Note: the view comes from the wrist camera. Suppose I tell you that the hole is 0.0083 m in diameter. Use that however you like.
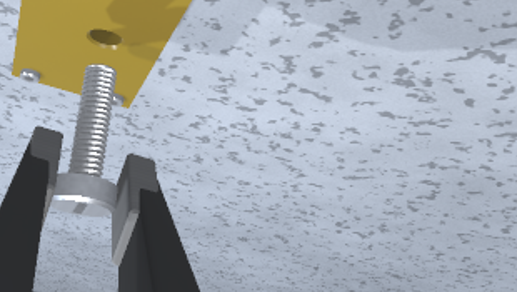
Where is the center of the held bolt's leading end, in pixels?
(101,70)
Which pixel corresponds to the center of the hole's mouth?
(105,39)
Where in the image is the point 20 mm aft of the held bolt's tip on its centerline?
(88,150)
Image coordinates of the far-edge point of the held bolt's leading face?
(99,76)
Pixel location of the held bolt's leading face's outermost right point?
(116,73)
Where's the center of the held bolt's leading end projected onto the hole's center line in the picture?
(97,68)
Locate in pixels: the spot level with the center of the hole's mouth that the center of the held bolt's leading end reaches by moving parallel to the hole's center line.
(108,41)
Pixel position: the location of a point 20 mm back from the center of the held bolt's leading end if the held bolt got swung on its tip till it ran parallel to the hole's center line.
(81,148)
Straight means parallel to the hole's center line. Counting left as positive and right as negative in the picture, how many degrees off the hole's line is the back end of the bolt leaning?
-5°
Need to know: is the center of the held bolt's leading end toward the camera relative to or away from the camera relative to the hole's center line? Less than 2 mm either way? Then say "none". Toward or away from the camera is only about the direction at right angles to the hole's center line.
none
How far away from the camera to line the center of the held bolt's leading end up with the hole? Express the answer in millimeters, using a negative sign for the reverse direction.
-1
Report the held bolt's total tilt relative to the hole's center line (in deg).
5
